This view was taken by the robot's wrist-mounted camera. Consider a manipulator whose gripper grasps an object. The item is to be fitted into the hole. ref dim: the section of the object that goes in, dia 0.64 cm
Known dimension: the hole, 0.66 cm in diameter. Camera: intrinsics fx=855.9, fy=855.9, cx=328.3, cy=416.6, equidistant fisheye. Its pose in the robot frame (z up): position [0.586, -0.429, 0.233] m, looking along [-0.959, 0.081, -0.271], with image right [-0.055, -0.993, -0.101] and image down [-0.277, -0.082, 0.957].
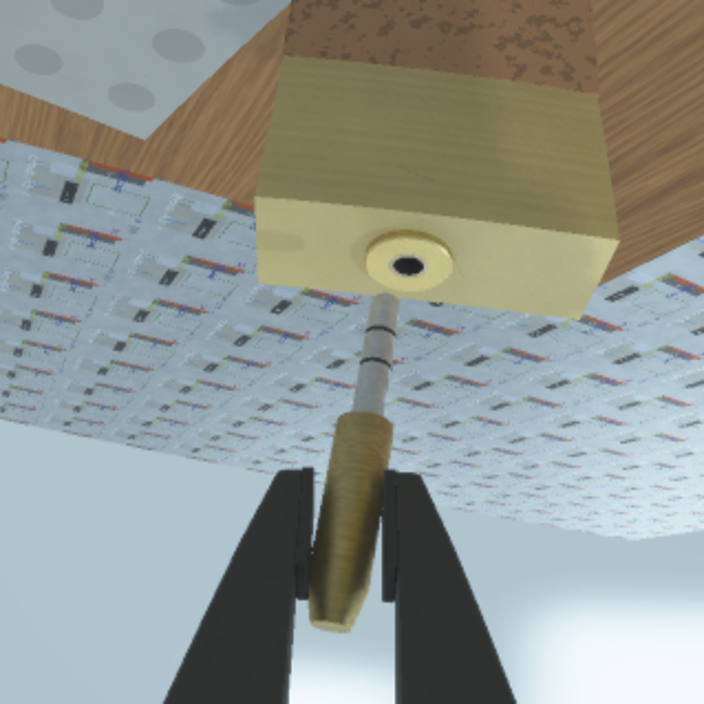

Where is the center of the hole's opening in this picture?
x=408, y=266

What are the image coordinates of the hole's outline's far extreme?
x=407, y=275

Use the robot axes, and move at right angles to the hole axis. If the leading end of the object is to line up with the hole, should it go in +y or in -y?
-y

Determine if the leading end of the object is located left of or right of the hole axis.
Left

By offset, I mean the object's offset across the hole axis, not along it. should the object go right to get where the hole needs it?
yes

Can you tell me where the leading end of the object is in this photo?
x=386, y=298

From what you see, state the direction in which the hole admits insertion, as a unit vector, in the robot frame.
[-0.21, 0.02, -0.98]

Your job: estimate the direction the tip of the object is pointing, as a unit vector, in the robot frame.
[-0.21, -0.06, -0.98]

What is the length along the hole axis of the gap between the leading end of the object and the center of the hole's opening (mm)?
9.1

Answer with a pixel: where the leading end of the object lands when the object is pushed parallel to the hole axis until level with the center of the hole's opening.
x=389, y=264

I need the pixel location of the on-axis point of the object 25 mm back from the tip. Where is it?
x=369, y=402

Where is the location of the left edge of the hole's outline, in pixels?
x=393, y=265

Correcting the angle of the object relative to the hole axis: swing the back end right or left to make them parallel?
Right

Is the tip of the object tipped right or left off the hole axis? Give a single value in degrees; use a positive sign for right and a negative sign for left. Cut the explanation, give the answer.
4

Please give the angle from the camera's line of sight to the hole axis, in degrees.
52

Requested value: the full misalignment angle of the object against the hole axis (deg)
4
